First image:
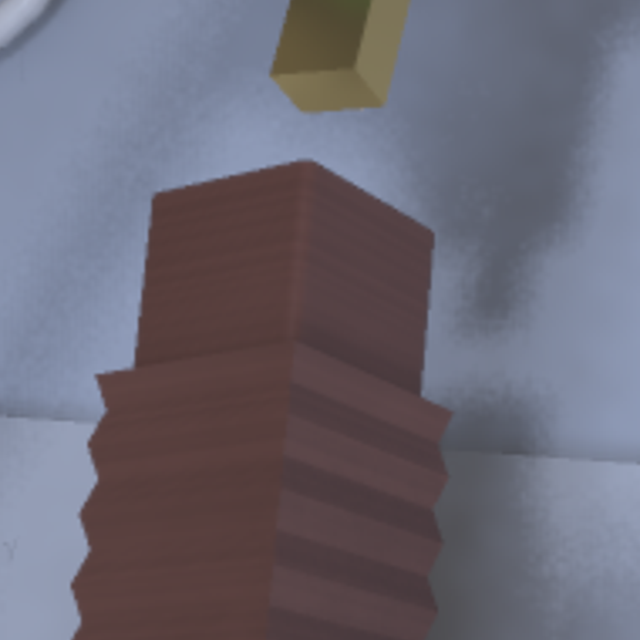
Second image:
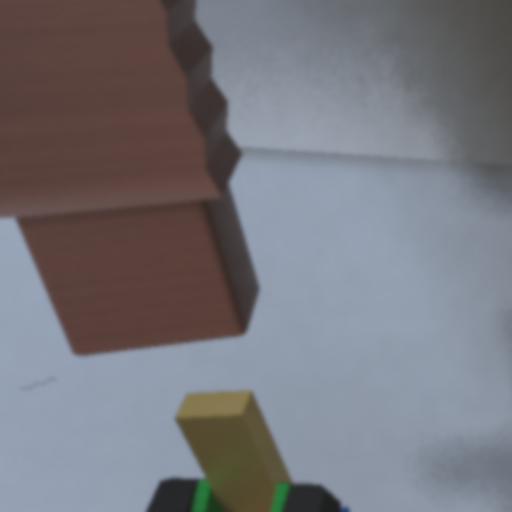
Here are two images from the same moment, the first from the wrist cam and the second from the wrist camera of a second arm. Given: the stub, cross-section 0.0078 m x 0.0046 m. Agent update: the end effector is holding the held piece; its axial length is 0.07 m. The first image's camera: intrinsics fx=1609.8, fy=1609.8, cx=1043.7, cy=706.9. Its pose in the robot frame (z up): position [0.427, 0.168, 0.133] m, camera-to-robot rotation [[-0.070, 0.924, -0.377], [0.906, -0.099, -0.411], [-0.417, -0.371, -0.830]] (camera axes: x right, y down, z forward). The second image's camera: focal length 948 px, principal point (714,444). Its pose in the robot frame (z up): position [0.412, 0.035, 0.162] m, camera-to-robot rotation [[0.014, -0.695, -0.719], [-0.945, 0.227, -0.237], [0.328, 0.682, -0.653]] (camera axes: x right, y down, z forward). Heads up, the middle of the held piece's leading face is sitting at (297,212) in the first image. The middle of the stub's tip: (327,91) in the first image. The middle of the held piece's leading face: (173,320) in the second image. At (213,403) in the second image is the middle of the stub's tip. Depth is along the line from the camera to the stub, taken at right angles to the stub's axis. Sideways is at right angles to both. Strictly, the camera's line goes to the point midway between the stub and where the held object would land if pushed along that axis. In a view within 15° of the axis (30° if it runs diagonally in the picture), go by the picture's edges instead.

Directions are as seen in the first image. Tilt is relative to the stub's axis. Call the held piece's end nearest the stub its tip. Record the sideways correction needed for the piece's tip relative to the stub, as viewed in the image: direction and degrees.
Right, 7.3°
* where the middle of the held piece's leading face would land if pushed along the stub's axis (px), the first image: (328,91)
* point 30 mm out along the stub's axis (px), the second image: (102,174)
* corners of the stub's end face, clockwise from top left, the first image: (269,75), (354,68), (385,106), (302,113)
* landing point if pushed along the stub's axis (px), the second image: (213,403)
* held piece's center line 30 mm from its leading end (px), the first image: (262,572)

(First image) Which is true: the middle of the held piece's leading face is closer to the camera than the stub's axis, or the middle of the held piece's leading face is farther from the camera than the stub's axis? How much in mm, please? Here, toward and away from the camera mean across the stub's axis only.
0.0 mm

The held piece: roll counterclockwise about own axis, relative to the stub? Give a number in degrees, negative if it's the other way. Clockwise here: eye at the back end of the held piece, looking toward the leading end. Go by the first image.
11.9

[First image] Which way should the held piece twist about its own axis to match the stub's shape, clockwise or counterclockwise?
clockwise
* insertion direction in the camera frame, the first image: [0.05, -0.94, 0.34]
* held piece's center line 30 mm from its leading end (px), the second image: (70,30)
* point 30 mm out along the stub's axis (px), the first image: (247,403)
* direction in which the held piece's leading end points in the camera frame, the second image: [0.01, 0.84, 0.54]
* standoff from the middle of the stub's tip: 12.2 mm

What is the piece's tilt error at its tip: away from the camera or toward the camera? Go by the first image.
The tip is off by 8.5° toward the camera.

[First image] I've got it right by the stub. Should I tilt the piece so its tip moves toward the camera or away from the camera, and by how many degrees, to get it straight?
Tip away from the camera, 8.5°
